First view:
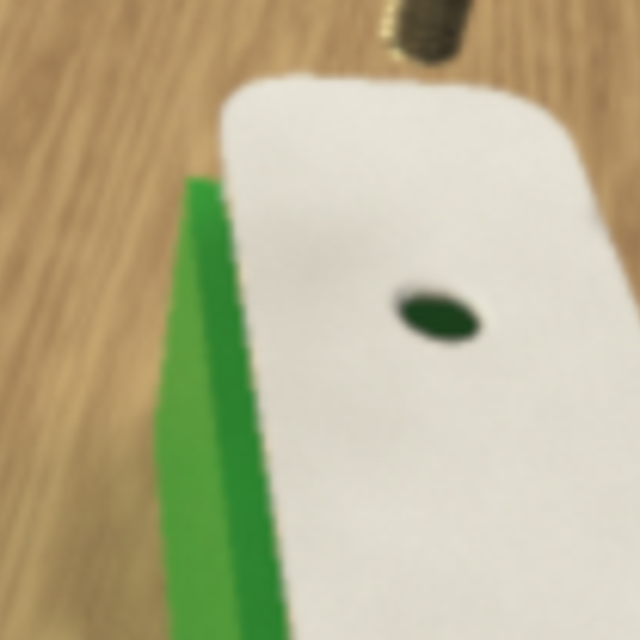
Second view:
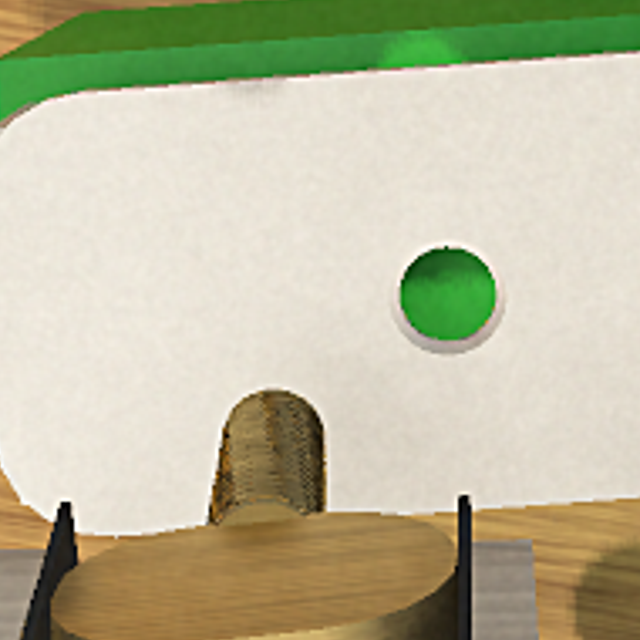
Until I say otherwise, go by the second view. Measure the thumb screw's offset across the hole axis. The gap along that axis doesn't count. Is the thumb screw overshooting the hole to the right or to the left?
left

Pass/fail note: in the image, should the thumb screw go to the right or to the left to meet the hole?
To the right

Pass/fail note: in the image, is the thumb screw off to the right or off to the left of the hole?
Off to the left

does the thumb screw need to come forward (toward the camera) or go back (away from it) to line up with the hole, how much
forward, 9.0 mm

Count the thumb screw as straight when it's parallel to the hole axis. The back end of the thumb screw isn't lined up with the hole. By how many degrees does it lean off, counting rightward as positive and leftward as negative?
+4°

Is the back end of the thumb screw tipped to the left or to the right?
right
